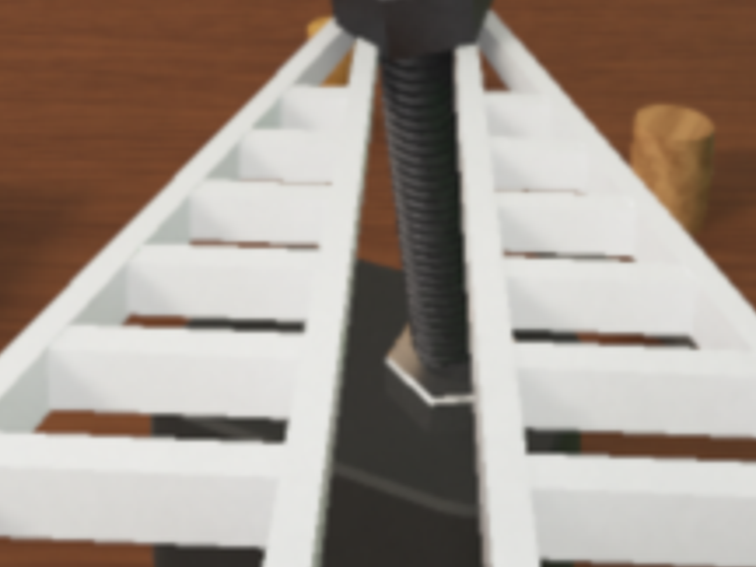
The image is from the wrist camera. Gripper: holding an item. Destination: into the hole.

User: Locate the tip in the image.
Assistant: [448, 336]
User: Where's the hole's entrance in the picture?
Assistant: [456, 352]
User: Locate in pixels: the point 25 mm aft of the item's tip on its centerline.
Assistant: [437, 220]
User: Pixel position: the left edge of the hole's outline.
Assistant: [417, 350]
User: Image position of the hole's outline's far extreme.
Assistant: [457, 326]
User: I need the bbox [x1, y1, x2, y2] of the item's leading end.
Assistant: [411, 305, 485, 370]
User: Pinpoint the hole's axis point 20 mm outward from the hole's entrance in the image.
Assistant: [460, 235]
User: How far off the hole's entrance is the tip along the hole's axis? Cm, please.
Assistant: 0.31 cm
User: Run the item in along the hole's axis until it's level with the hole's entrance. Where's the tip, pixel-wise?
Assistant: [447, 354]
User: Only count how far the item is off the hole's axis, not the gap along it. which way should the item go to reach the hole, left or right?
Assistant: right
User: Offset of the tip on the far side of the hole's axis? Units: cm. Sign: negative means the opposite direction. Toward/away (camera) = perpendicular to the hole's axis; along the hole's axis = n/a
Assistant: -0.05
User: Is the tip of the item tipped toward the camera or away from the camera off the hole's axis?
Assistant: away
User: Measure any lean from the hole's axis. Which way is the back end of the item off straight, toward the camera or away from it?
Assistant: Toward the camera, by 17°.
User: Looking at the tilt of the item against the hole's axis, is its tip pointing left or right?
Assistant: right
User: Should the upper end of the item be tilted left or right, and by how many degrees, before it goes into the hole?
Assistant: Right, 5 degrees
